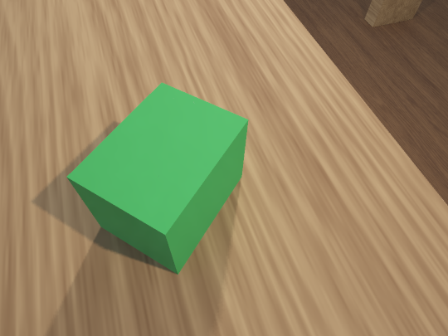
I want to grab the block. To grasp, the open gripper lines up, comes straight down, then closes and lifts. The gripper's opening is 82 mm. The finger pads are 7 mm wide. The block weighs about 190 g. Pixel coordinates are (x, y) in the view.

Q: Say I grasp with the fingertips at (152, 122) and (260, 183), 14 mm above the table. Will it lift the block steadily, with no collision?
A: Yes.
